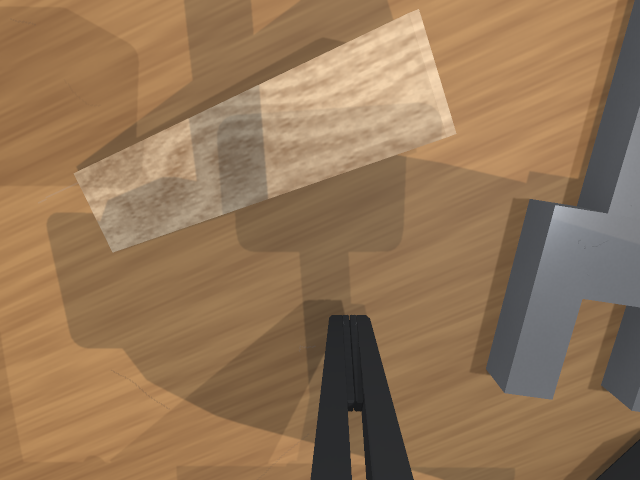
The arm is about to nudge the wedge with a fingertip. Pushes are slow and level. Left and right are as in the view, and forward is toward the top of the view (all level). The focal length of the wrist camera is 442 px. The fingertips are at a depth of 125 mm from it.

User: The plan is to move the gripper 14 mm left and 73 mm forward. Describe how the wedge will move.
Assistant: It slides, and turns counterclockwise by about 30° (seen from above).

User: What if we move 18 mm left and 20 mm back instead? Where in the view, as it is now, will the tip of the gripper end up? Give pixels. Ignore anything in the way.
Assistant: [284, 385]
